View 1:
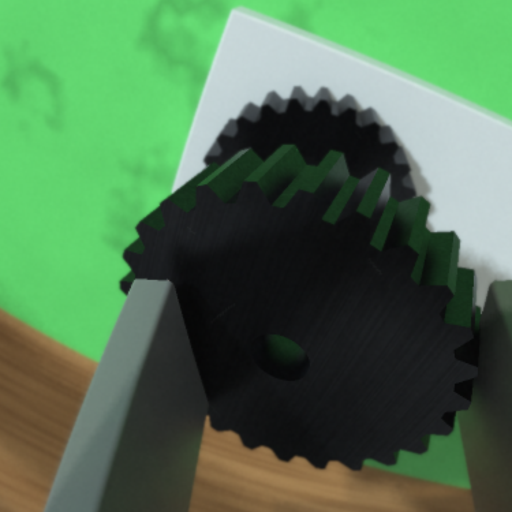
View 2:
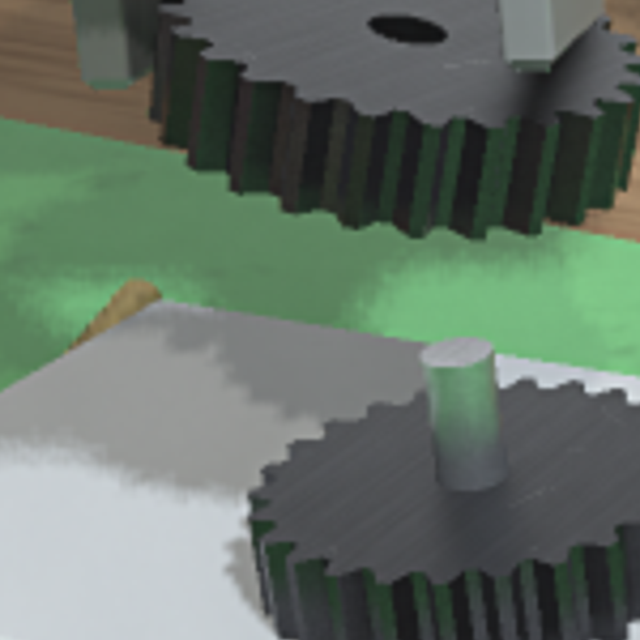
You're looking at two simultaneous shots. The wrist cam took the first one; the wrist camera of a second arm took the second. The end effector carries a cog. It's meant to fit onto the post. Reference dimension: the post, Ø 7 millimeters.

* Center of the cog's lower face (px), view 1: [308, 305]

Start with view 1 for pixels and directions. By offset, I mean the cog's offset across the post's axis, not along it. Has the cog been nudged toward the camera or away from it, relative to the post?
Toward it

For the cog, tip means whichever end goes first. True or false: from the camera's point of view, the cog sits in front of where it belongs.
True
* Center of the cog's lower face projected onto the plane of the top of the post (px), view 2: [425, 369]

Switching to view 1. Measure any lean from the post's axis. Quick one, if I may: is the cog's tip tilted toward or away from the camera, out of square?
Toward

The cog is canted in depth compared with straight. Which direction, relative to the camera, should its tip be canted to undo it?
Away from the camera
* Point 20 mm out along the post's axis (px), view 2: [429, 153]
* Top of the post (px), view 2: [456, 352]

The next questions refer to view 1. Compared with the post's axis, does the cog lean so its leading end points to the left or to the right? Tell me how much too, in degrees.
Right, 15.8 degrees

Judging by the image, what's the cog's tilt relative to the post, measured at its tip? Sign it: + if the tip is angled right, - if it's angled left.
15.8°
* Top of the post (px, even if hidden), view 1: [301, 240]
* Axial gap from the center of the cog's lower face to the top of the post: 23.2 mm
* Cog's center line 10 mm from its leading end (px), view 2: [407, 33]

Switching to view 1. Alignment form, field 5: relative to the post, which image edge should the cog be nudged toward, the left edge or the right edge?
Left edge

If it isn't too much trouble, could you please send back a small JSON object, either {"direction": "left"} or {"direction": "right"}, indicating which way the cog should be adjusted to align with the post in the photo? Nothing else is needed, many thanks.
{"direction": "left"}
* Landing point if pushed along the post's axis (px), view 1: [313, 221]
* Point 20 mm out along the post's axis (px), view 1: [294, 312]
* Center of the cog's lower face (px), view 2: [392, 136]
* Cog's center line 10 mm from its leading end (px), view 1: [280, 356]
